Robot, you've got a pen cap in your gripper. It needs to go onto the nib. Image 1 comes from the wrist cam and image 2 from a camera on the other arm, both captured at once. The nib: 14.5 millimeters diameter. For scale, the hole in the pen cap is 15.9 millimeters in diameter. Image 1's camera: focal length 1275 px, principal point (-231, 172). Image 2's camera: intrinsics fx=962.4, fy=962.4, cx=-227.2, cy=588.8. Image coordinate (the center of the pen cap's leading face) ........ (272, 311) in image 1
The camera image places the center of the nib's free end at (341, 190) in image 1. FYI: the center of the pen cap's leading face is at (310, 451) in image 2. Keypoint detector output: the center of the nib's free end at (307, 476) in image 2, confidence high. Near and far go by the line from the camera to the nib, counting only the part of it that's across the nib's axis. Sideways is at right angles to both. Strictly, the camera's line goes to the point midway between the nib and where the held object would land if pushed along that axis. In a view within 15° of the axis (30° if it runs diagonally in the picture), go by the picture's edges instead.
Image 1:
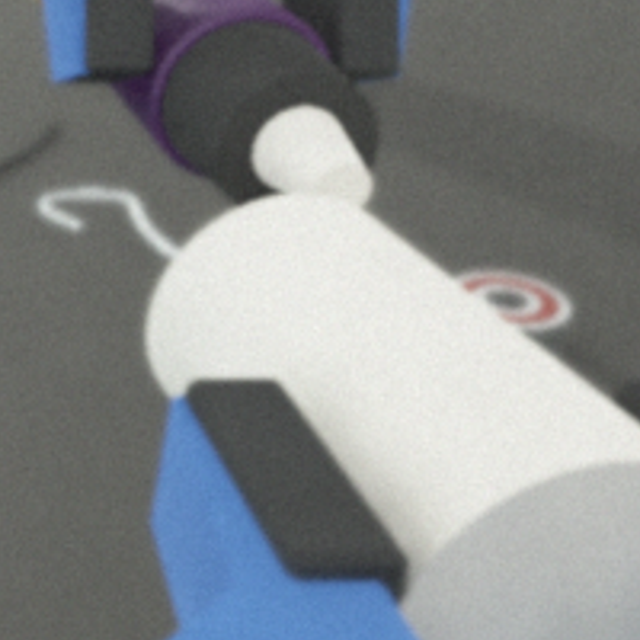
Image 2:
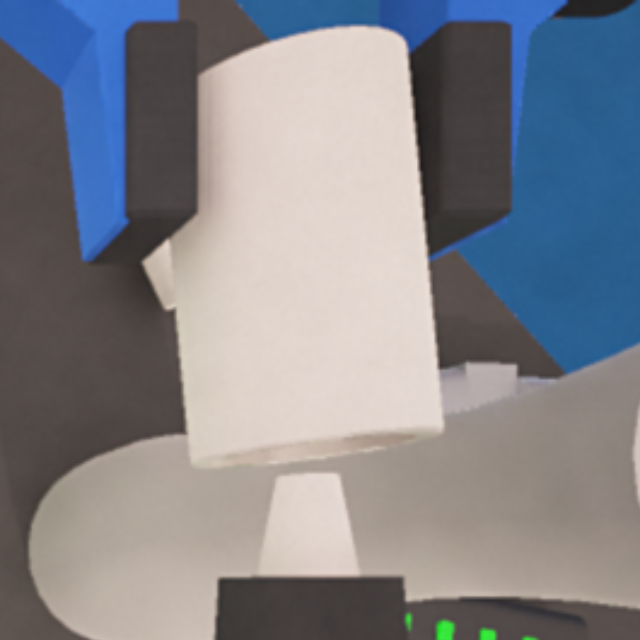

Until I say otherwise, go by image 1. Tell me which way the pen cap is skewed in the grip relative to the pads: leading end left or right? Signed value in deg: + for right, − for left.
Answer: -5
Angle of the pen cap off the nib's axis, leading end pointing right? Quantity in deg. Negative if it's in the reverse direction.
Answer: -4
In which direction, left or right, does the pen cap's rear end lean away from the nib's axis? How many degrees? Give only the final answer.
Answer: right, 4°
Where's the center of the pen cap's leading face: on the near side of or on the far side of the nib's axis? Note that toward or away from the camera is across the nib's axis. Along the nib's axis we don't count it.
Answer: far side
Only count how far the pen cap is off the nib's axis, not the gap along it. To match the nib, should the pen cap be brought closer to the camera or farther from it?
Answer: Closer
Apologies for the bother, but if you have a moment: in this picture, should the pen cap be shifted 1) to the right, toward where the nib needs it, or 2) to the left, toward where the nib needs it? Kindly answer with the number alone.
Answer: 1
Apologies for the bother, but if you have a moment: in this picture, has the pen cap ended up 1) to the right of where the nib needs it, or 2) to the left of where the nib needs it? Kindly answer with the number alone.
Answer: 2
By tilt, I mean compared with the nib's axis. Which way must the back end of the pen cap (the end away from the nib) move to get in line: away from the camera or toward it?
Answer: Toward it
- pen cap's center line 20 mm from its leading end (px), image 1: (430, 474)
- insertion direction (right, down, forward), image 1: [-0.02, -0.39, 0.92]
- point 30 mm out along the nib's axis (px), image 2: (307, 102)
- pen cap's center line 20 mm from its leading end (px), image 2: (288, 228)
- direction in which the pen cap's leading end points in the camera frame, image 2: [0.10, 1.00, 0.00]
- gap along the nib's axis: 3.2 mm
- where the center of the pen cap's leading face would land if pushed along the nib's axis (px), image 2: (310, 487)
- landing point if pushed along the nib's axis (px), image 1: (256, 291)
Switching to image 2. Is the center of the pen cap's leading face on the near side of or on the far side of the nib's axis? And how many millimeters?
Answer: far side, 9.9 mm
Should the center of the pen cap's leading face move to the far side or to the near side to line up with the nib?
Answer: near side
